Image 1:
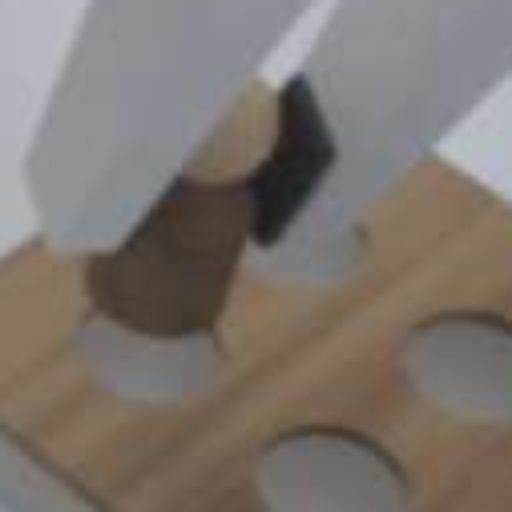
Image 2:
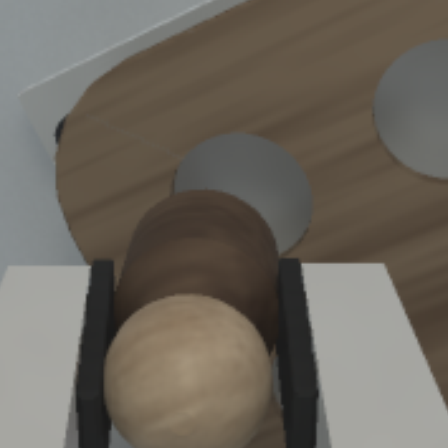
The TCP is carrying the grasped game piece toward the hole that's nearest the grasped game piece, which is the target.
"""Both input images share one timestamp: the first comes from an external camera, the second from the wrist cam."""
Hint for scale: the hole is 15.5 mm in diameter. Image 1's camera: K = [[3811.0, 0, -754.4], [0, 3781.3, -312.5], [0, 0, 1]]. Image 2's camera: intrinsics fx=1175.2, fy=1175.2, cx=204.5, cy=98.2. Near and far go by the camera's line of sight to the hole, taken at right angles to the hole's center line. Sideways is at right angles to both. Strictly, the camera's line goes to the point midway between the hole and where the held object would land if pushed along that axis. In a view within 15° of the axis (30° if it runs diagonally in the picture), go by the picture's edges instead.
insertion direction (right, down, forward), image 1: [0.04, 0.77, 0.64]
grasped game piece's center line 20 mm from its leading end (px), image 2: x=191, y=350
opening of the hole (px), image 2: x=240, y=202
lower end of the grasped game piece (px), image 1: x=151, y=290
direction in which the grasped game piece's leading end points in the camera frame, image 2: [0.05, -0.25, 0.97]
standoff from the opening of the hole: 0.011 m
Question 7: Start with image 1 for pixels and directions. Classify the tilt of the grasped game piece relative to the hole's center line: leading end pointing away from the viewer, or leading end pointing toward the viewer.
toward
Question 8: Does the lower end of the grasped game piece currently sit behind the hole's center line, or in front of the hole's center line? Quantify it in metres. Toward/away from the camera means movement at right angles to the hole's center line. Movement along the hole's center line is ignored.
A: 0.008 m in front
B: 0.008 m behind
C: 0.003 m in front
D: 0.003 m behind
C
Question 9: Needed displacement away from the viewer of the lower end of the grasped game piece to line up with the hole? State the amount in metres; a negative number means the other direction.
0.003
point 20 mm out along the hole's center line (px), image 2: x=206, y=278
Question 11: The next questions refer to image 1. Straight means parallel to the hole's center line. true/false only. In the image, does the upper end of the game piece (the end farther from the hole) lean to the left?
false
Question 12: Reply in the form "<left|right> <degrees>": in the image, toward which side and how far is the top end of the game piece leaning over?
right 6
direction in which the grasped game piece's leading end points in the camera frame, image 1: [-0.09, 0.80, 0.59]
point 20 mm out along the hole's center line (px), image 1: x=172, y=219
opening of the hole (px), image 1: x=149, y=346
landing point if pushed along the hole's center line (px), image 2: x=223, y=216
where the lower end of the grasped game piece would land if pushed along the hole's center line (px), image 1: x=139, y=362
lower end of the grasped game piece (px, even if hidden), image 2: x=203, y=258
